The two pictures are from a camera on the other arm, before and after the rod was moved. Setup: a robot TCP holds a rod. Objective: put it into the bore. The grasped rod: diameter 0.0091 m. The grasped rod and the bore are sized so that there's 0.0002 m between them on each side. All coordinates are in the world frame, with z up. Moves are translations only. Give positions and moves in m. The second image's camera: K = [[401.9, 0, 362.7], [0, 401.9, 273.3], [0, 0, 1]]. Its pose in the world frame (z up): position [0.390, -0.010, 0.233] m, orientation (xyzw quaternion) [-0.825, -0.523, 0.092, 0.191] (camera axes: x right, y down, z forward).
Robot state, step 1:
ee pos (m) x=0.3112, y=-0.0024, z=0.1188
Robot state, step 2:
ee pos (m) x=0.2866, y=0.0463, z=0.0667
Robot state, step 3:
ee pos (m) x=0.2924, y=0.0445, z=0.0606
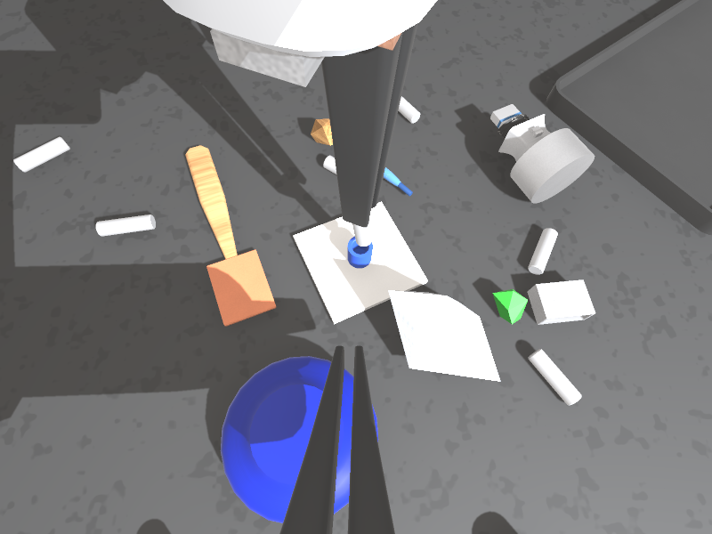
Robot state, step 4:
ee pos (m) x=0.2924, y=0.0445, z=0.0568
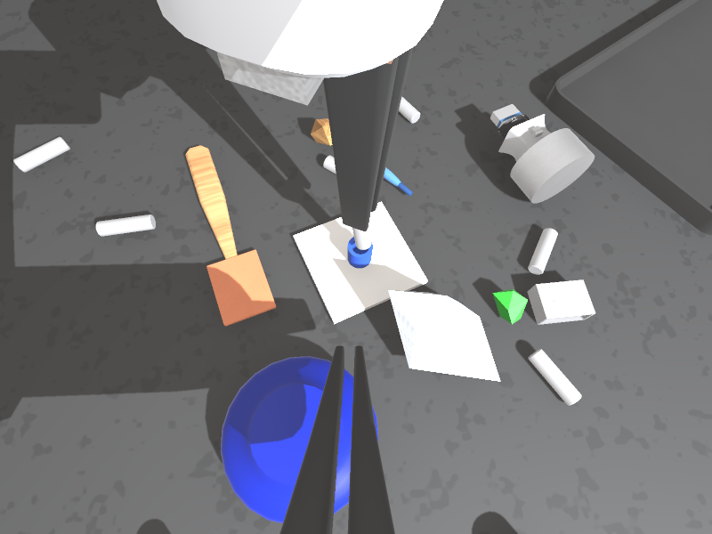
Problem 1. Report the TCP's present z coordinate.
0.0568 m

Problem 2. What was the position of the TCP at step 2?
x=0.2866, y=0.0463, z=0.0667
